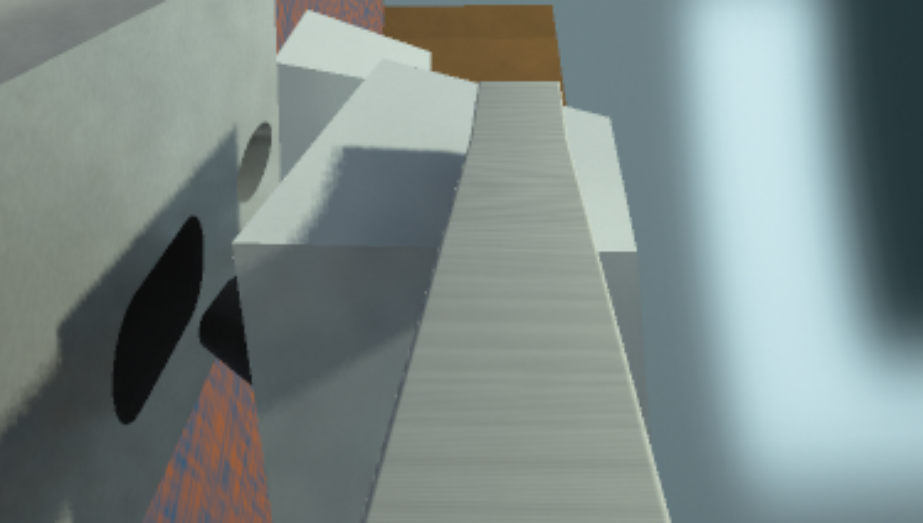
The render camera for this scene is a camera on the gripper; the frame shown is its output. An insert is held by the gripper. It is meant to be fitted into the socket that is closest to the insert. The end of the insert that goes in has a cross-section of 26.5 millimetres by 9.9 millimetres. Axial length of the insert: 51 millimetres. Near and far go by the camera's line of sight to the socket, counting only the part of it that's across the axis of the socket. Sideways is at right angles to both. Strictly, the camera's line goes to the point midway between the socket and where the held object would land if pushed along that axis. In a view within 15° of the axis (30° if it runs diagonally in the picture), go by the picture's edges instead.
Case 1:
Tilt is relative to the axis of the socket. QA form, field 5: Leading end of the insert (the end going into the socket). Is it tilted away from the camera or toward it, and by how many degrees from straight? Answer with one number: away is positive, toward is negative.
10.0°
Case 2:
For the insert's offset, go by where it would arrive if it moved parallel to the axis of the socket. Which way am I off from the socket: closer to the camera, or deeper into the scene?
Deeper into the scene.
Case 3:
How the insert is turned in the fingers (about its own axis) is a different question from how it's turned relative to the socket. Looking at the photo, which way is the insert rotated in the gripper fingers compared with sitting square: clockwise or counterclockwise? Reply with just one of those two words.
clockwise
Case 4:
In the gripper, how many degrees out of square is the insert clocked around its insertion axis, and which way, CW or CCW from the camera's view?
10.4° CW
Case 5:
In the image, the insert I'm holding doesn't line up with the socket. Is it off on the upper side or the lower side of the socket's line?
lower
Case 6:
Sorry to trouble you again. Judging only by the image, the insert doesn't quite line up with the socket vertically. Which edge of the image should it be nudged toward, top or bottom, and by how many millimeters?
Top, 0.7 mm
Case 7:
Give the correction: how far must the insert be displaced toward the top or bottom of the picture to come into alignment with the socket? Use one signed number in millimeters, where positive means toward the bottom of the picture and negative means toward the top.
-0.7 mm
